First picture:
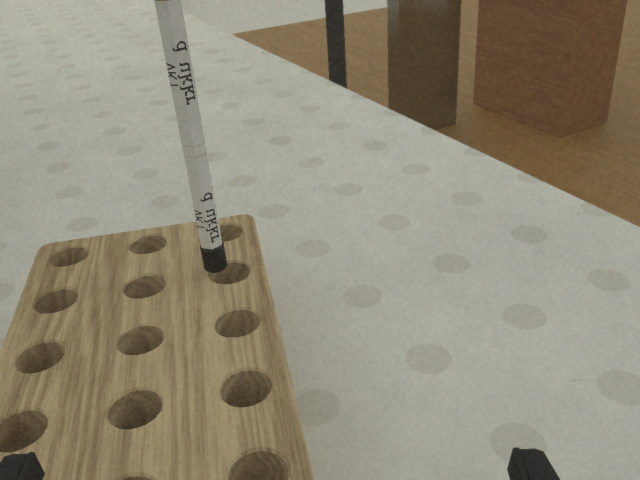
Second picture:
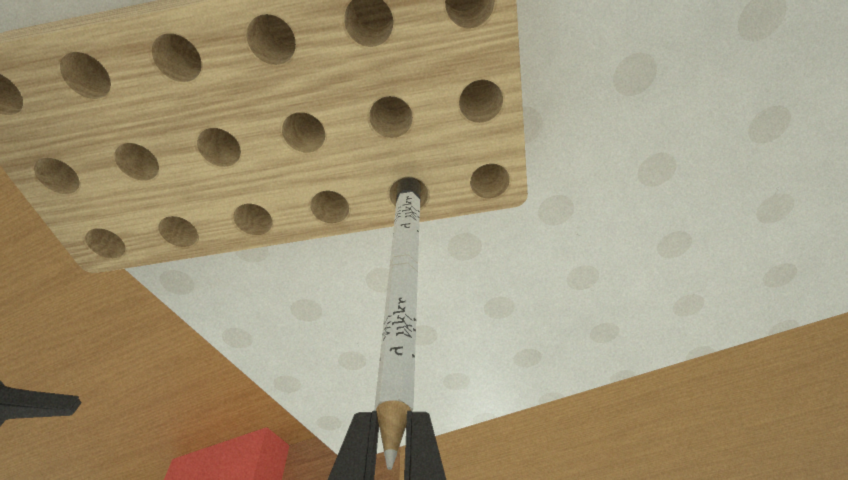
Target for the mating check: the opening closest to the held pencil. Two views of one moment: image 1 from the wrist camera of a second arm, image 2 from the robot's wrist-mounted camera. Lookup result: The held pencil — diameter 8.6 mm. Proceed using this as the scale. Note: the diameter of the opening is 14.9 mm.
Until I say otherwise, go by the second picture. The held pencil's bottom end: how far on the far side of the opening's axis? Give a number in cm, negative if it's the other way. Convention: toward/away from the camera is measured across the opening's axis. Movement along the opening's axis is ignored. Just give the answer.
-0.50

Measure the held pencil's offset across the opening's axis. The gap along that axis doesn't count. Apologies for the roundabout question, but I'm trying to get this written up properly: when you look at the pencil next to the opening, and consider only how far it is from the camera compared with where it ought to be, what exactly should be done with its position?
Move it farther from the camera

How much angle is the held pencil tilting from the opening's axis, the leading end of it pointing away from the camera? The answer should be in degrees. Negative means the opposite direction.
0

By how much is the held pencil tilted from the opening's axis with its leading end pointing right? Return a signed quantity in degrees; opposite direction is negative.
+1
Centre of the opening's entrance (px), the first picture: [230, 271]
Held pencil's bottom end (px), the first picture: [215, 267]
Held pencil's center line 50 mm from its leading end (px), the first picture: [193, 141]
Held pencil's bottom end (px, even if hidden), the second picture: [409, 186]
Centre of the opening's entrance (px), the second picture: [408, 195]
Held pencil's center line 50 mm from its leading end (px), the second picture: [403, 273]
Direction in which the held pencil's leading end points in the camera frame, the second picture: [0.00, -0.60, 0.80]
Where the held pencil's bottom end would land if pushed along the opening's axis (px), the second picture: [409, 184]
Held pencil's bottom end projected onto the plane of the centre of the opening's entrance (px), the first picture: [216, 272]
